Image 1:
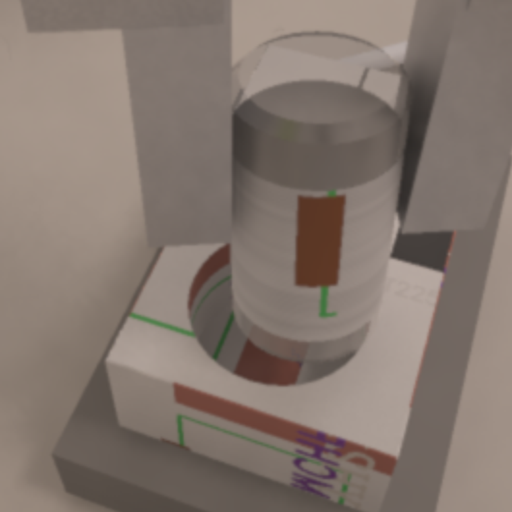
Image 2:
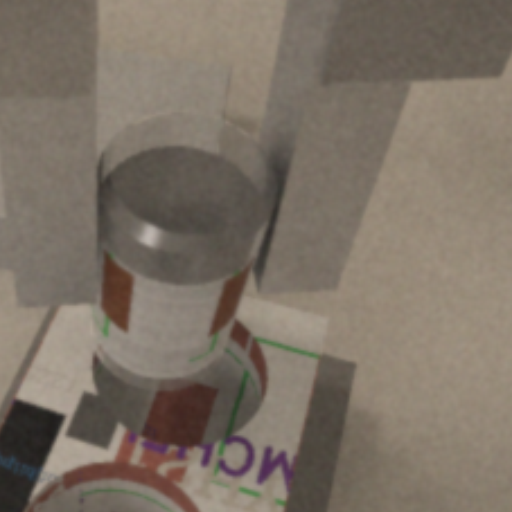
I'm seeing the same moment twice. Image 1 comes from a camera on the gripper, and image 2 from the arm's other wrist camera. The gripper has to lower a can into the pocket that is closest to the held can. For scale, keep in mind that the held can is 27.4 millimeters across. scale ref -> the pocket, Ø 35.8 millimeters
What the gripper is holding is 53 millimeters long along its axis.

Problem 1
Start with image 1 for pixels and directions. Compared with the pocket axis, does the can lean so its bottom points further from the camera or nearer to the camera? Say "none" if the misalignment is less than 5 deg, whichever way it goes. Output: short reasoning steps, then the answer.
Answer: If it were straight, the can would be seen about 33° from end-on
It's seen about 40° from end-on
Its top leans 40 - 33 = 7° further from the camera, so its bottom points nearer to the camera
Answer: nearer
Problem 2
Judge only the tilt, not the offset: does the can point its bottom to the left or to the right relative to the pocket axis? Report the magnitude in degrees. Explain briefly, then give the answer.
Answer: Bottom at (306, 309)
50 mm back along its center line: (317, 90)
If it were straight, that would be at (329, 119)
The difference has a component of 14.2 px to the left
At about 6.92 px/mm, that's 14.2 / 6.92 = 2.1 mm
Its top leans asin(2.1 / 50) = 2° that way, so its bottom points to the right
Answer: 2 deg right
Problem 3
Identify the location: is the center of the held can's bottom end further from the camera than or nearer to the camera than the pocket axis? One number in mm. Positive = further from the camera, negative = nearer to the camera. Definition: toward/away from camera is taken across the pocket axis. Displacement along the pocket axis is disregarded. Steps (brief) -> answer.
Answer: Image 1: bottom at (306, 309), pocket at (279, 303)
Image 2: bottom at (157, 333), pocket at (179, 367)
Let g be the gap along the axis, d the offset away from image 1's camera, and s the offset to the right in image 1
s ≈ 5.2 mm
In image 1 it looks -0.7 mm out along the axis: 0.55 g + 0.84 d - 0.02 s = -0.7
In image 2 it looks 6.2 mm out along the axis: 0.54 g - 0.84 d - 0.05 s = 6.2
Solving: g = 5.4 mm, d = -4.2 mm
Answer: -4.2
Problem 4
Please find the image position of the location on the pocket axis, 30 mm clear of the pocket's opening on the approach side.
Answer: (286, 206)
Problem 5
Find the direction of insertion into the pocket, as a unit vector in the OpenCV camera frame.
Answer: [0.01, 0.63, 0.77]
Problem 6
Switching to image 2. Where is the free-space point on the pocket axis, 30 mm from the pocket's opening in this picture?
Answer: (192, 275)
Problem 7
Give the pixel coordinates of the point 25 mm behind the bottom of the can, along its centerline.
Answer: (169, 268)
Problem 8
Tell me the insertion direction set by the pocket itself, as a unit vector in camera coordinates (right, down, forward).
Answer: [0.01, 0.63, 0.77]
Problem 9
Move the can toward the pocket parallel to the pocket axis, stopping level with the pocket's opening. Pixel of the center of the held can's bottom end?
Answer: (155, 347)
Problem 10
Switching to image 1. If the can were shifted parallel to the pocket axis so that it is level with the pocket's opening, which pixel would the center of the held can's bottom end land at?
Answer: (304, 324)
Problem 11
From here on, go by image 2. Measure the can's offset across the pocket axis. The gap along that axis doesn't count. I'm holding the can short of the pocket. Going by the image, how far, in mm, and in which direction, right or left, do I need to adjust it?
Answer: 5.3 mm, right
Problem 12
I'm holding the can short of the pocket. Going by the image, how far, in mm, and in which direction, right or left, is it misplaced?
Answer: 5.3 mm, left
